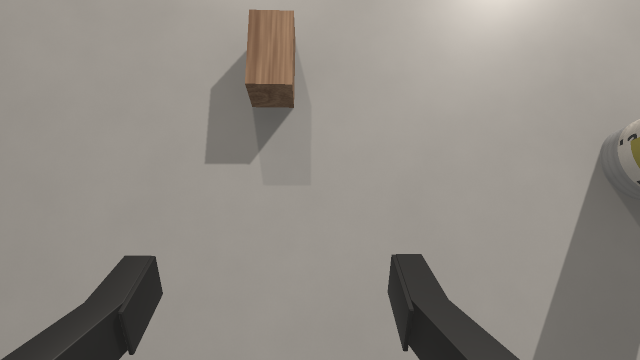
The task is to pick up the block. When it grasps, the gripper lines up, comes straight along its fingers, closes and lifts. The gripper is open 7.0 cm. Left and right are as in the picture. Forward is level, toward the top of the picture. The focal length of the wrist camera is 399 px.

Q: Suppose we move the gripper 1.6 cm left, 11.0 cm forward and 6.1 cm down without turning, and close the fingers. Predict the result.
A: The fingers miss it, and close on air.
